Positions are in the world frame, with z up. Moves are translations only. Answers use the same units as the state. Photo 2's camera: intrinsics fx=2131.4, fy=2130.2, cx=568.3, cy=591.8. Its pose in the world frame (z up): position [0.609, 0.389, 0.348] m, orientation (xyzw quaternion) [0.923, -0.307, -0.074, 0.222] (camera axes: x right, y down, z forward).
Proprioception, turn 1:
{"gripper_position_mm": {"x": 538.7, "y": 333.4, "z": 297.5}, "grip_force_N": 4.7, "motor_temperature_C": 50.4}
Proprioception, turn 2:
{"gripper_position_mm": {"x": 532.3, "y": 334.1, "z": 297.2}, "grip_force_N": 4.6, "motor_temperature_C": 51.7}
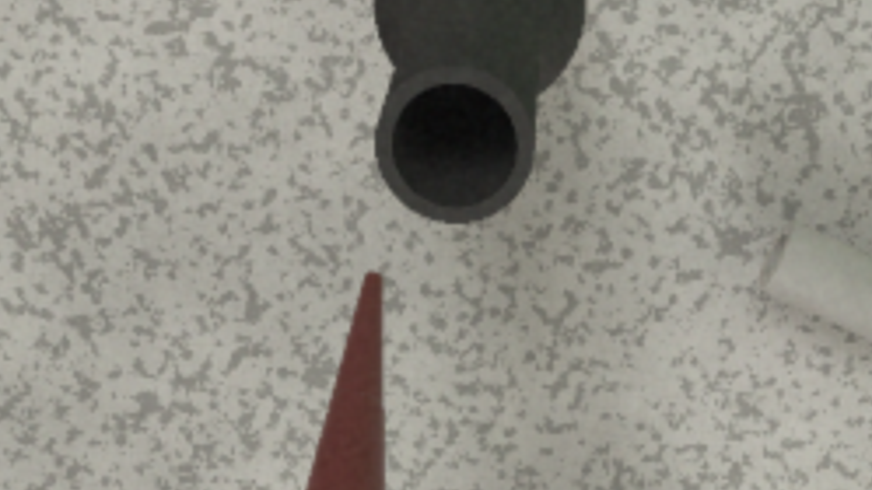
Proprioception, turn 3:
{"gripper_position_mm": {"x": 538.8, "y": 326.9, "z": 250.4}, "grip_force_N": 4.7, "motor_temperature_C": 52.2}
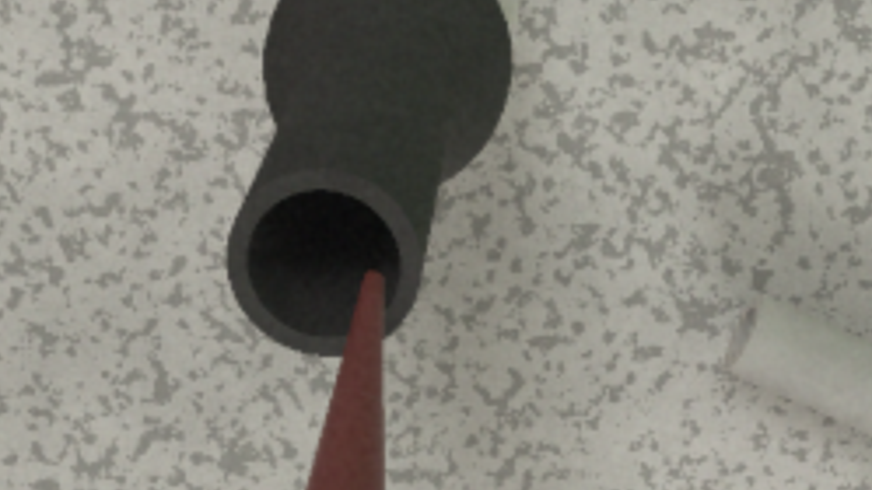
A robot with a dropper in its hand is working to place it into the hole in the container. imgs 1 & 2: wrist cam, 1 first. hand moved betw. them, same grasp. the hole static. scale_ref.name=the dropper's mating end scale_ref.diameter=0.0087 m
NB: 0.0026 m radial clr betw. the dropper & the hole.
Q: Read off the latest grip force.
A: 4.7 N
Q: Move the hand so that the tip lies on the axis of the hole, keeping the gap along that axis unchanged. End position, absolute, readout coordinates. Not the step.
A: {"x": 535.3, "y": 330.1, "z": 250.4}
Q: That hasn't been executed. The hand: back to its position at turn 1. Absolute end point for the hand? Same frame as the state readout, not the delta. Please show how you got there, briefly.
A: Now at {"x": 538.8, "y": 326.9, "z": 250.4}
Move by {"x": -0.1, "y": 6.5, "z": 47.1}
x: 538.8 - 0.1 = 538.7
y: 326.9 + 6.5 = 333.4
z: 250.4 + 47.1 = 297.5
Answer: {"x": 538.7, "y": 333.4, "z": 297.5}
